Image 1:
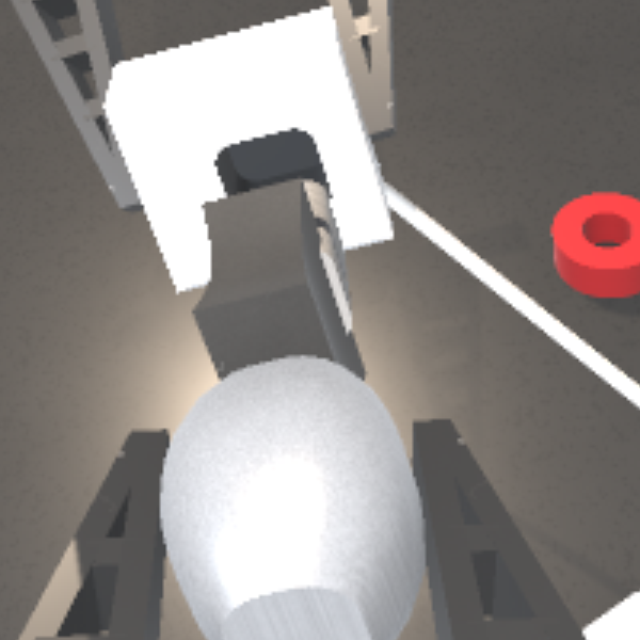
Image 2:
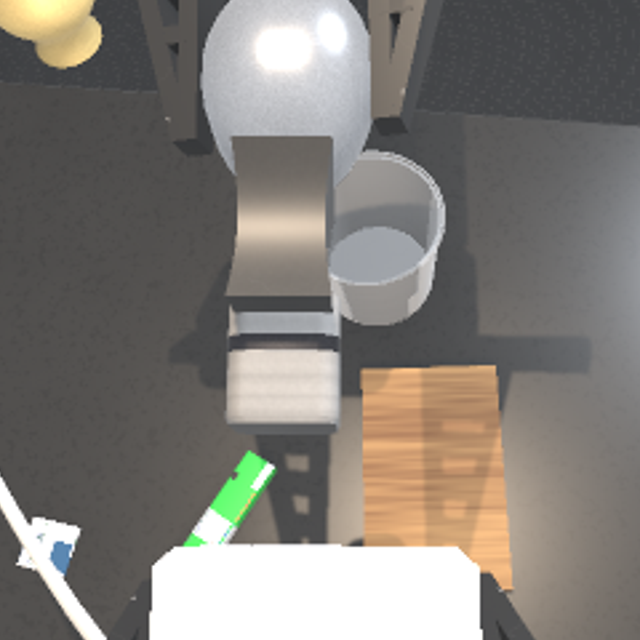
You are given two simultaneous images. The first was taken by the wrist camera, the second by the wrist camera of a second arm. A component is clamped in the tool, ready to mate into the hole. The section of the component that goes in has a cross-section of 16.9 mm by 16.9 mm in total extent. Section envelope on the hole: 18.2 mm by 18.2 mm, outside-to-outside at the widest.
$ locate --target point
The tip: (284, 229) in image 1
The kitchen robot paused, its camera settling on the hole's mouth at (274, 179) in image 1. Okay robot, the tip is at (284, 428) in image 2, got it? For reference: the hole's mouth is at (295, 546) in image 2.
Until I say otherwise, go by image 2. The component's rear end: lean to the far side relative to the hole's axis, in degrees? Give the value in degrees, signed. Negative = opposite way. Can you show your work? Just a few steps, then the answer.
If it were straight, the component would be seen about 96° from end-on
It's seen about 97° from end-on
Its rear end leans 97 - 96 = 1° to the far side, so its tip points to the near side
=> 1
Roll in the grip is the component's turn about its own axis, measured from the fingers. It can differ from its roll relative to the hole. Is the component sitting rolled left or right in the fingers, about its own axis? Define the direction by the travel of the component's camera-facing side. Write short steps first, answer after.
Across its tip, its midline runs from (232, 428) to (336, 428)
Square in the fingers, that would run from (235, 430) to (335, 427)
So it's rolled about 15° right
=> right
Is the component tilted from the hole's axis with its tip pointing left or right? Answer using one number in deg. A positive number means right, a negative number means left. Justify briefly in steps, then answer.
Tip at (284, 428)
50 mm back along its center line: (289, 128)
If it were straight, that would be at (289, 127)
The difference has a component of 0.2 px right
At about 5.99 px/mm, that's 0.2 / 5.99 = 0.0 mm
Its rear end leans asin(0.0 / 50) = 0° that way
=> 0
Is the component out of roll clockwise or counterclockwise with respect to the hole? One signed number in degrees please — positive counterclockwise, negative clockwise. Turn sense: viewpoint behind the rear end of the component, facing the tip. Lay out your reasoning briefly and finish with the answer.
Across its tip, its midline runs from (232, 428) to (336, 428)
Matched to the hole, that would run from (232, 428) to (336, 428)
So it's rolled about 0°
=> 0
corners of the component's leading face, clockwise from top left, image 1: (222, 201), (319, 176), (345, 256), (251, 279)
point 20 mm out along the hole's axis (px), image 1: (275, 246)
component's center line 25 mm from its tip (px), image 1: (288, 330)
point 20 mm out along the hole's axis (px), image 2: (297, 412)
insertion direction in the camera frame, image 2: [0.00, 0.96, -0.26]
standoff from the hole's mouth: 17.4 mm
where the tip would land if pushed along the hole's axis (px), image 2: (282, 546)
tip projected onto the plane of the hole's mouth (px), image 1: (283, 172)
